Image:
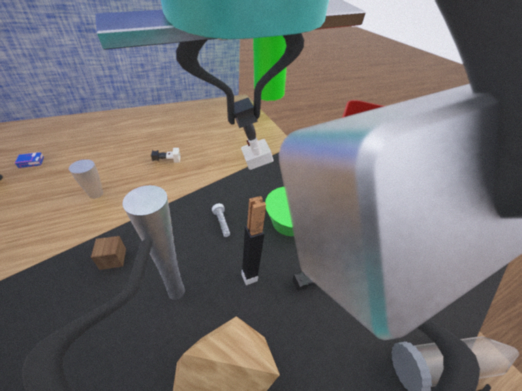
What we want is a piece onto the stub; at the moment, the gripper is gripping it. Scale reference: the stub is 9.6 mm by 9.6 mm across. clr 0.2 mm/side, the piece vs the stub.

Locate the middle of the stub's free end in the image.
(257, 201)

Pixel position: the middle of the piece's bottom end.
(258, 158)

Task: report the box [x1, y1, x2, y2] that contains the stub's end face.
[249, 196, 266, 207]

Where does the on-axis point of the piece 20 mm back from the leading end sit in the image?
(250, 134)

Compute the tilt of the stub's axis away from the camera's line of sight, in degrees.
44

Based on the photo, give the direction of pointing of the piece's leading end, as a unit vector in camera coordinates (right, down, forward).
[0.24, 0.68, 0.70]

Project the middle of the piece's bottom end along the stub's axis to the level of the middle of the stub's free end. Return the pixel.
(255, 190)

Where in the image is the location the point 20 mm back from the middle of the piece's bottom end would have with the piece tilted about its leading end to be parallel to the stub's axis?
(260, 133)

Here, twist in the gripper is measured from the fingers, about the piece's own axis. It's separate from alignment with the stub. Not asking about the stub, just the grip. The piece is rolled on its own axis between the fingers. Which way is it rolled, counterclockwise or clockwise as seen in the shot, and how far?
Clockwise, 9°

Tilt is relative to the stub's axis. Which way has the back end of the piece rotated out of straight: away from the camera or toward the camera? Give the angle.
Toward the camera, 3°

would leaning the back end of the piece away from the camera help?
yes

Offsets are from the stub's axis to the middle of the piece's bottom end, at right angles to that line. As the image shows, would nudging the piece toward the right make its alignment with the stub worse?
No

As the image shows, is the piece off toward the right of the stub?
No

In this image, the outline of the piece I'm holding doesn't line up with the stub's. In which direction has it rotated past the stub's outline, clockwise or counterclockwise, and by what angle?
Clockwise, 8°.

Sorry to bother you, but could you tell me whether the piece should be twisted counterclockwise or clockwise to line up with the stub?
Counterclockwise

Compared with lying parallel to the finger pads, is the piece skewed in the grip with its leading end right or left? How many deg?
14° right

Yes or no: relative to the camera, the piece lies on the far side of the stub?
Yes

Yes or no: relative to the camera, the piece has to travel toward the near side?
Yes

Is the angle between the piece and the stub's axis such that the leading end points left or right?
right

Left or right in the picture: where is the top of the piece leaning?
Left

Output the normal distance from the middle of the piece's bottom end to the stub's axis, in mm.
12.4
